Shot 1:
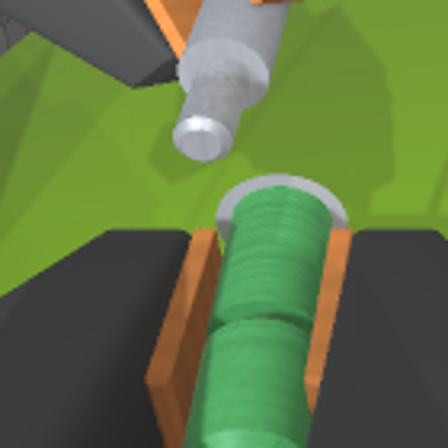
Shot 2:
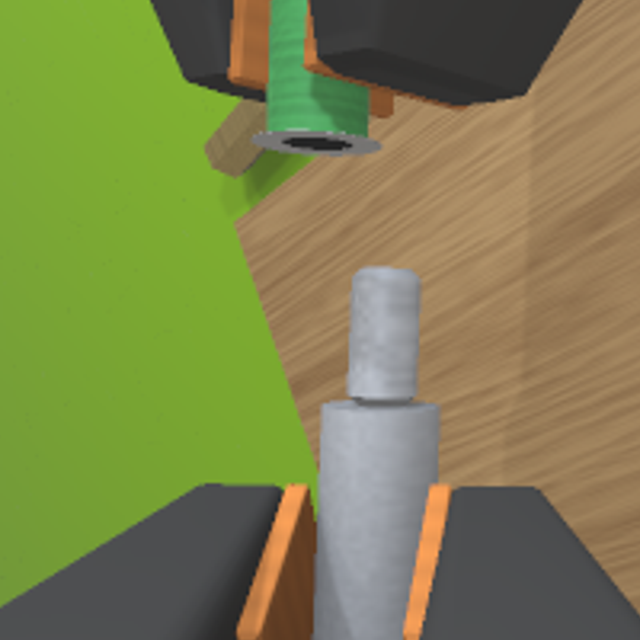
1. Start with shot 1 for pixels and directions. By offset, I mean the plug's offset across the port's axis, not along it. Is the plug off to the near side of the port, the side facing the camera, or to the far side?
far

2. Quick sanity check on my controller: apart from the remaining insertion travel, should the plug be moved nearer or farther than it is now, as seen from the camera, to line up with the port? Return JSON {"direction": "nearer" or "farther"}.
{"direction": "nearer"}

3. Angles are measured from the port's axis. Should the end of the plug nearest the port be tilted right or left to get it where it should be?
right

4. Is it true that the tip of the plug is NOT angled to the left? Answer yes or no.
no

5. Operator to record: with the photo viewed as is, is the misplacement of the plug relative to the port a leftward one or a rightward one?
Leftward
